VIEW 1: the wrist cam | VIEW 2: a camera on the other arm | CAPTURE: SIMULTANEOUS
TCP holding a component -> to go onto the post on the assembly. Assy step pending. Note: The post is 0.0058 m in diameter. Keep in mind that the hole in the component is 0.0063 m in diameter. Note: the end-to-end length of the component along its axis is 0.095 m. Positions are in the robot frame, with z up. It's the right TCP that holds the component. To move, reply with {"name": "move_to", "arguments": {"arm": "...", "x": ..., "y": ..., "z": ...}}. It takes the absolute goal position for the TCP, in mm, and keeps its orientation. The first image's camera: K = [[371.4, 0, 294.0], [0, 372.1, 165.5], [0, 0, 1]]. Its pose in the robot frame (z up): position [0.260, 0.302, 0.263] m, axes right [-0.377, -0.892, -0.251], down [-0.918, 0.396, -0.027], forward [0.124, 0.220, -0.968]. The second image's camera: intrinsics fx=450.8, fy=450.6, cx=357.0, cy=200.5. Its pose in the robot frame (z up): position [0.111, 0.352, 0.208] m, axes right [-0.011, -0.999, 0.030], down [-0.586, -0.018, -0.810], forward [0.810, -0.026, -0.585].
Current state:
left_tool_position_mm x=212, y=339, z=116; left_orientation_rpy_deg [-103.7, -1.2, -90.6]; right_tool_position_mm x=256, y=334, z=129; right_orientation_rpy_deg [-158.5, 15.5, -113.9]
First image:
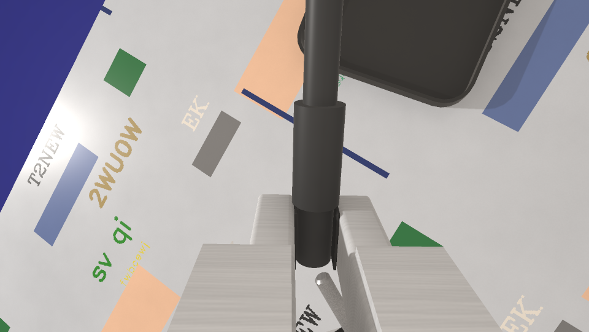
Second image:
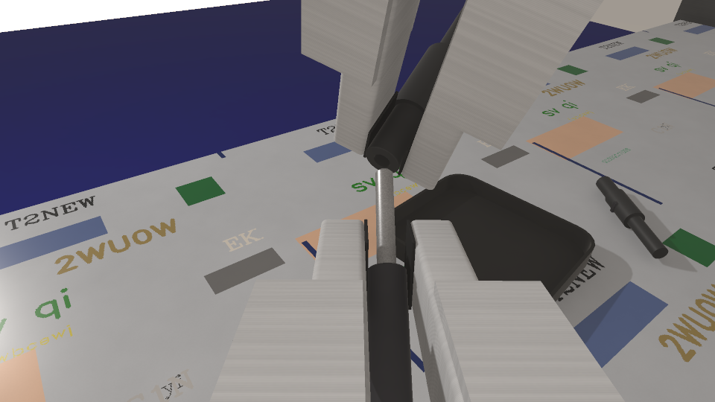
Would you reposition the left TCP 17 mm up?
{"name": "move_to", "arguments": {"arm": "left", "x": 212, "y": 339, "z": 133}}

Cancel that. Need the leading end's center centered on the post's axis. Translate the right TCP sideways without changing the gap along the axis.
{"name": "move_to", "arguments": {"arm": "right", "x": 254, "y": 334, "z": 132}}

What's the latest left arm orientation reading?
[-103.7, -1.2, -90.6]
